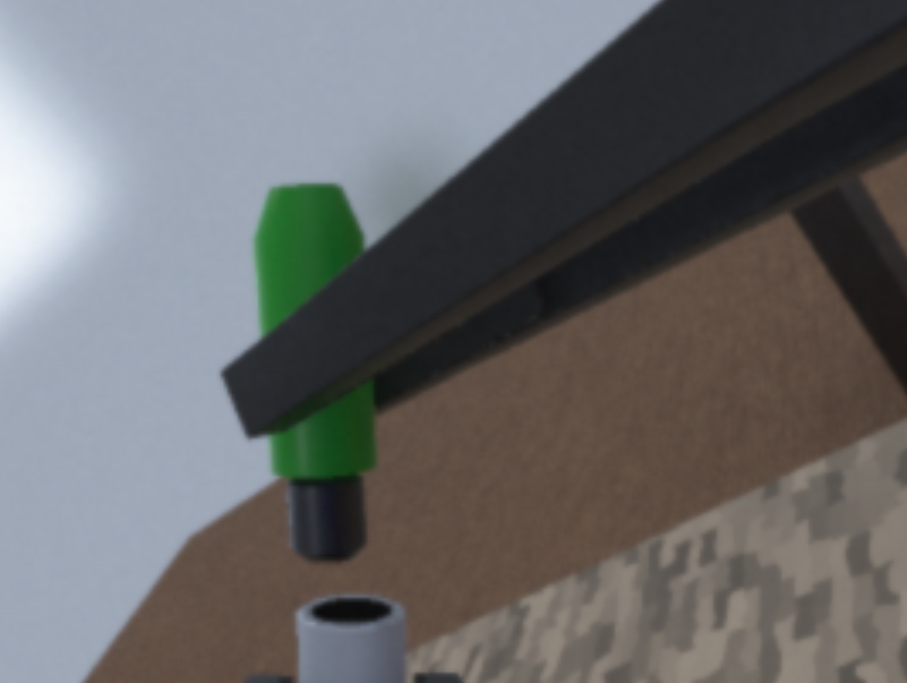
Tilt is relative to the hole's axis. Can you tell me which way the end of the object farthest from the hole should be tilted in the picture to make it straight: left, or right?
Right
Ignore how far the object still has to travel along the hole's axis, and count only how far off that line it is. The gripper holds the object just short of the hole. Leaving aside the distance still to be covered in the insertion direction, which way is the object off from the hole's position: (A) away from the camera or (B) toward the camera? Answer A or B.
A
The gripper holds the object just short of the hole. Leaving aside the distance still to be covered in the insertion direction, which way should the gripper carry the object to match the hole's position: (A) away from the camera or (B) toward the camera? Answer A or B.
B
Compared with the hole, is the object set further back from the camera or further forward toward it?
Further back
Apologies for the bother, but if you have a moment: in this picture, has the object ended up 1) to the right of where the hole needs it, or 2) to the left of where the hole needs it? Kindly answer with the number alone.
2
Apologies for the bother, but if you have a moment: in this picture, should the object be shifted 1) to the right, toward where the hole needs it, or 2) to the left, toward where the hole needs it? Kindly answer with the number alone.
1
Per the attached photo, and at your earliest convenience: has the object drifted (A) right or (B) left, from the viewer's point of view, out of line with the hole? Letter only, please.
B
